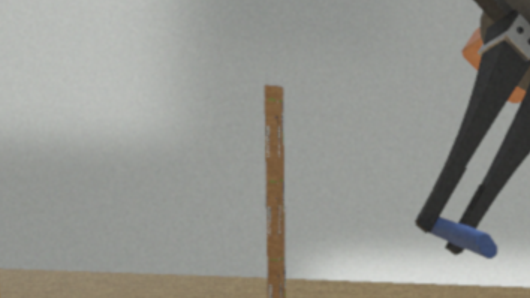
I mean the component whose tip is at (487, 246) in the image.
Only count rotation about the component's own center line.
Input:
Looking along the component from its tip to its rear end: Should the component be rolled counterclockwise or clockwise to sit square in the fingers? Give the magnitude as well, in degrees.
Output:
Counterclockwise, 17°

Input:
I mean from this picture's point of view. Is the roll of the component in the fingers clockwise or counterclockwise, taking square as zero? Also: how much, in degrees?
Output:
Clockwise, 17°
